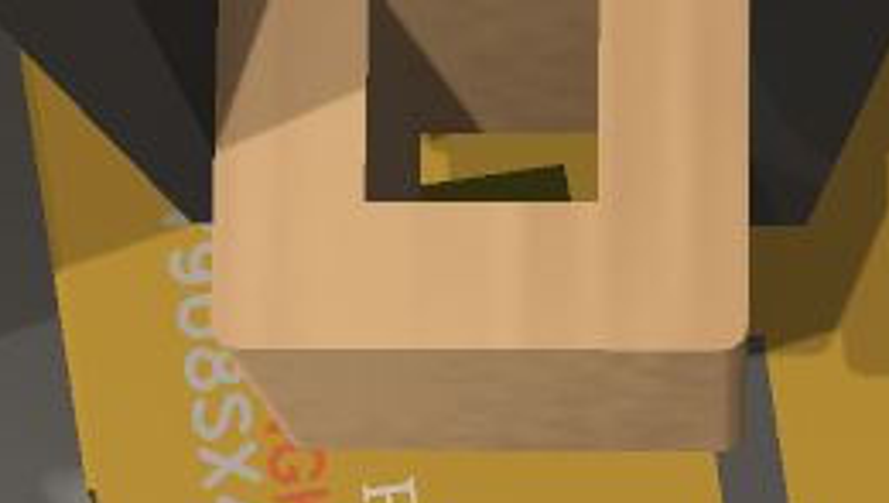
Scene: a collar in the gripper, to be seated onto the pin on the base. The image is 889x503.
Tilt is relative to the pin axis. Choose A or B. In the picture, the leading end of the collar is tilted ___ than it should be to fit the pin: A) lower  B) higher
A

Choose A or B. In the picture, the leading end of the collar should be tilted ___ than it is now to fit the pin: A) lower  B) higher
B

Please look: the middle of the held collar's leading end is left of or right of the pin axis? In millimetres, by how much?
1 mm right

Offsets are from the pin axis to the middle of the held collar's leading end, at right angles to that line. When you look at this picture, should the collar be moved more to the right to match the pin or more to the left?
left

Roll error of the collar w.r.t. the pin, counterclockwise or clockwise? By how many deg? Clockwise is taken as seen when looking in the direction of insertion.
9° clockwise

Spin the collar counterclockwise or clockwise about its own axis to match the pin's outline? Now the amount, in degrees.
9° counterclockwise
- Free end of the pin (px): (500, 249)
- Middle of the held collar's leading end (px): (518, 229)
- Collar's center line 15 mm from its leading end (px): (493, 132)

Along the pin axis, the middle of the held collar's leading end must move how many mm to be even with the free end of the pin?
Can't tell exactly when looking along the axis: roughly 0 to 13 mm. A side view would help.
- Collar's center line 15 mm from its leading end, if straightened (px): (497, 159)
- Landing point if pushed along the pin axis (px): (521, 239)
